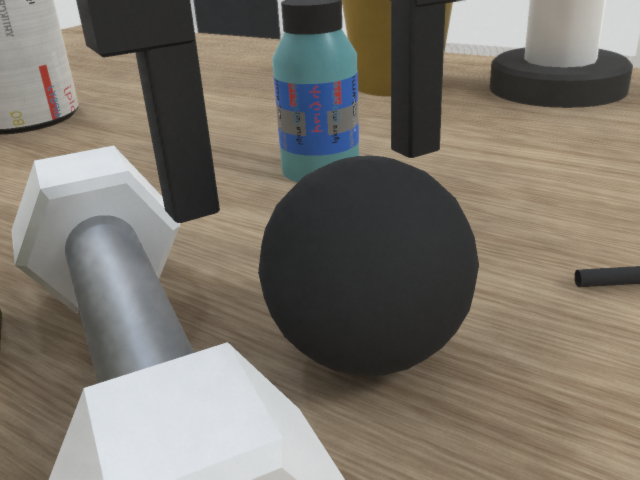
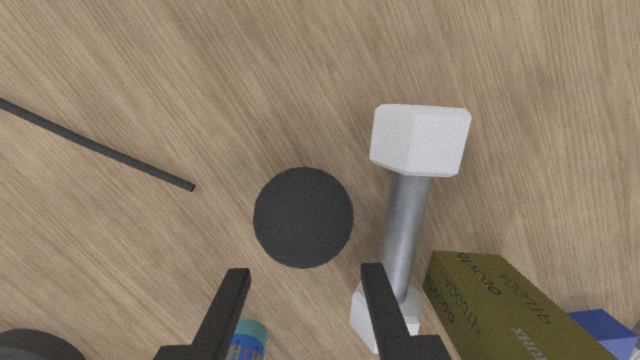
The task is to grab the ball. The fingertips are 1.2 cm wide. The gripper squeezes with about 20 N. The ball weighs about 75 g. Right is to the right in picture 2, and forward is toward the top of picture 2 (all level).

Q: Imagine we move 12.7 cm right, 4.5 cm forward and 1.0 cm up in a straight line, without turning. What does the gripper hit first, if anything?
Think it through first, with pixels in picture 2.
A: Path of the gripper's tip: (305, 273) to (551, 212)
Height above the table: 4.8 cm to 5.8 cm
After 1.9 cm, a finger hits the ball at (277, 261).
Answer: The ball
